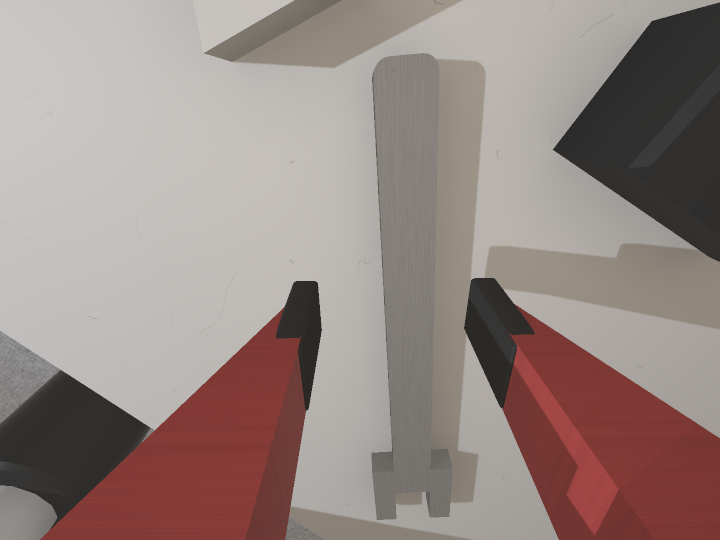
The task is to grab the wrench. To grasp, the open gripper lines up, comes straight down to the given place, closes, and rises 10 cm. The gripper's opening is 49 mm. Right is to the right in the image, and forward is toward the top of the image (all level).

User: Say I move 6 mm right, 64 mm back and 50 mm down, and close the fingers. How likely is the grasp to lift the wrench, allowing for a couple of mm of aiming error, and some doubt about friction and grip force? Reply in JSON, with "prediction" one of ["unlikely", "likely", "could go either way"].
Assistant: {"prediction": "likely"}

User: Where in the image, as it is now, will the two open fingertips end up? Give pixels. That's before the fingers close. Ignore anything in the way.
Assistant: (346, 356) and (435, 355)

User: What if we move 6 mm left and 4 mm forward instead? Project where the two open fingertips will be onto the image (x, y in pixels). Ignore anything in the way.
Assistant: (302, 297) and (451, 294)

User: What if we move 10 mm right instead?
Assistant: (349, 307) and (496, 304)

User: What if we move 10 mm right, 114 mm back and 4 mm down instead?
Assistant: (352, 497) and (452, 496)

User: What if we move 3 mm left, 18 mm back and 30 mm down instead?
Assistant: (322, 304) and (434, 302)
